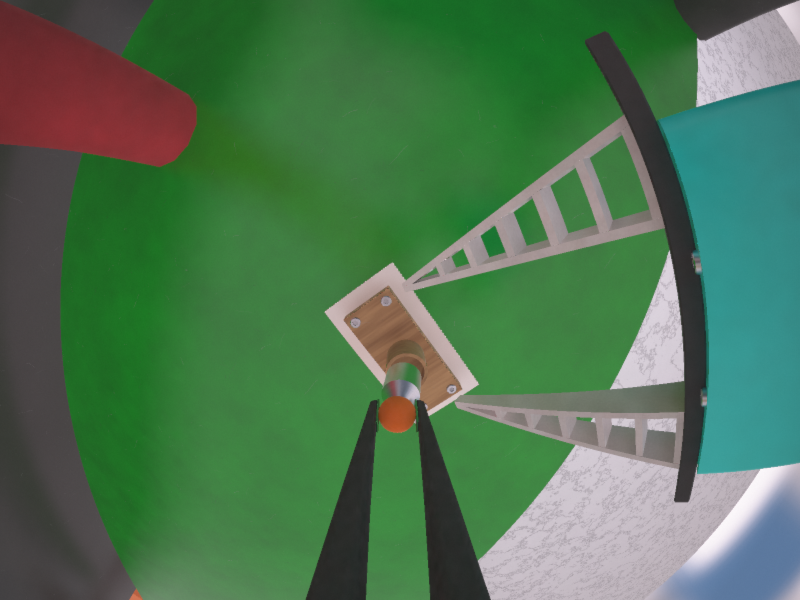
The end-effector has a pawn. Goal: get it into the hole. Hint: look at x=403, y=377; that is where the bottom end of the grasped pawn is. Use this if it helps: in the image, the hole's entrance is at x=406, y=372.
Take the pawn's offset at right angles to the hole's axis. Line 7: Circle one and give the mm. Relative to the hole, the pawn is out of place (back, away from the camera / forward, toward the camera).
Forward, toward the camera, 3 mm

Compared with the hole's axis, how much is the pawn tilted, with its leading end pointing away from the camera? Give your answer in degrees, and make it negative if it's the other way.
-6

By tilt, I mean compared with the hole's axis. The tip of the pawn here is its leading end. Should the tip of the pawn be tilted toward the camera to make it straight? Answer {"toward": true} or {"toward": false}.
{"toward": false}

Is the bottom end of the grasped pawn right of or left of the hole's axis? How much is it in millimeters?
left, 2 mm

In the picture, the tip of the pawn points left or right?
right

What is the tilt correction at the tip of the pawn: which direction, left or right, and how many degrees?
Left, 7°
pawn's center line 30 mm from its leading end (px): x=397, y=413
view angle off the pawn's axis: 32°
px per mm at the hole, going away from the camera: 1.6
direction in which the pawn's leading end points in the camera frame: [0.10, -0.31, 0.94]
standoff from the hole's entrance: 13 mm
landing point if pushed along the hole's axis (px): x=403, y=367
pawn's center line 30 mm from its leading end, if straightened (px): x=405, y=407
